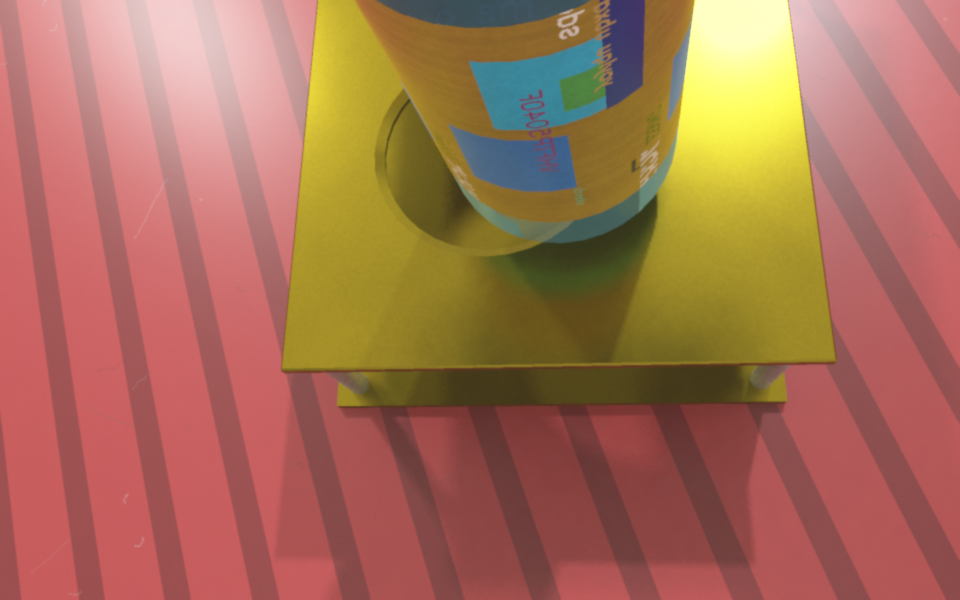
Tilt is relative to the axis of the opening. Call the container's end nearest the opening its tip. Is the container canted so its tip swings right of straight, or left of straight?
Right
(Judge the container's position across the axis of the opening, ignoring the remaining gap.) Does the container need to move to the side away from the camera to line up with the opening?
Yes
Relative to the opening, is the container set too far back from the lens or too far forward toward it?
Too far forward toward the lens, 5.9 mm.
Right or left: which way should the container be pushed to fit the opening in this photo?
It should be pushed to the left.
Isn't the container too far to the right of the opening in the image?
Yes
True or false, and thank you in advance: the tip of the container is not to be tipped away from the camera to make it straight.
True
